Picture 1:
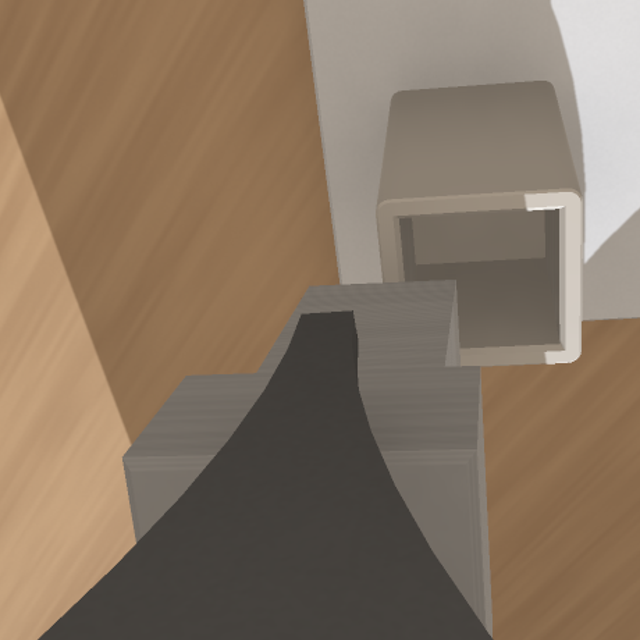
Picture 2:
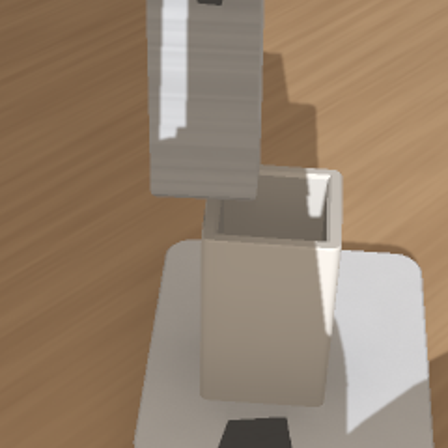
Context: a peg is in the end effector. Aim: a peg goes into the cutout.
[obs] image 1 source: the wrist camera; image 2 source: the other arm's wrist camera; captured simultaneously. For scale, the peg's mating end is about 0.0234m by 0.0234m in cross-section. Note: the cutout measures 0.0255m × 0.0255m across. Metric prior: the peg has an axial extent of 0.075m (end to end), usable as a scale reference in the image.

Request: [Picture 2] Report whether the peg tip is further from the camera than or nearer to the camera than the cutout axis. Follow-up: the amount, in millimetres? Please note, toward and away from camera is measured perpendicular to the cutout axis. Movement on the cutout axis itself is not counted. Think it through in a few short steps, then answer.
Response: Picture 2: leading end at [207, 181], cutout at [274, 203]
Picture 1: leading end at [387, 350], cutout at [481, 285]
Let g be the gap along the axis, d the offset away from picture 2's camera, and s the offset to the right in picture 2
s ≈ -15.9 mm
In picture 2 it looks 4.0 mm out along the axis: 0.81 g + 0.58 d + 0.02 s = 4.0
In picture 1 it looks 9.6 mm out along the axis: 0.49 g - 0.87 d - 0.03 s = 9.6
Solving: g = 9.1 mm, d = -5.3 mm
So: 5.3 mm nearer

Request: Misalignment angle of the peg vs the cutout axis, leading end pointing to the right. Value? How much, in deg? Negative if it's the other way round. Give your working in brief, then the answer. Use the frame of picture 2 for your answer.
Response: Leading end at [207, 181]
30 mm back along its center line: [207, 50]
If it were straight, that would be at [209, 63]
The difference has a component of 2.7 px to the left
At about 4.65 px/mm, that's 2.7 / 4.65 = 0.6 mm
Its tail end leans asin(0.6 / 30) = 1° that way, so its leading end points to the right
So: 1

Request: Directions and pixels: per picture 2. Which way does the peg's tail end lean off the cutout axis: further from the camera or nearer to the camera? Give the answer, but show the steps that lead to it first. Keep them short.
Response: Leading end at [207, 181]
30 mm back along its center line: [207, 50]
If it were straight, that would be at [209, 63]
The difference has a component of 16.9 px further from the camera
At about 2.36 px/mm, that's 16.9 / 2.36 = 7.2 mm
Its tail end leans asin(7.2 / 30) = 14° that way, so its leading end points nearer to the camera
So: Further

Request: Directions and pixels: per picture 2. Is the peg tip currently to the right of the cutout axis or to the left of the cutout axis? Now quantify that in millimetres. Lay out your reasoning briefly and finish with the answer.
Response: Leading end at [207, 181], cutout at [274, 203]
Gap along the axis ≈ 9.1 mm
Pushed straight in, it lands at [207, 213]
Its miss has a component of 66.9 px to the left
Scale that way ≈ 4.2 px/mm
Offset = 66.9 / 4.2 = 15.9 mm
So: 15.9 mm left
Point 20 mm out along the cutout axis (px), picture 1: [485, 351]
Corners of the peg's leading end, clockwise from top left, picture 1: [316, 289], [450, 284], [457, 409], [328, 413]
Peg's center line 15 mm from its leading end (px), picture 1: [378, 383]
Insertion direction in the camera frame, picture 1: [0.06, -0.53, 0.85]
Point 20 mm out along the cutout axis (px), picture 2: [278, 131]
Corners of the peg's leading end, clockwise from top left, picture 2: [166, 163], [255, 167], [251, 200], [155, 196]
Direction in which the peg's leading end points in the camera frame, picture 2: [-0.04, 0.85, 0.53]
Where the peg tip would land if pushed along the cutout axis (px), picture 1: [390, 321]
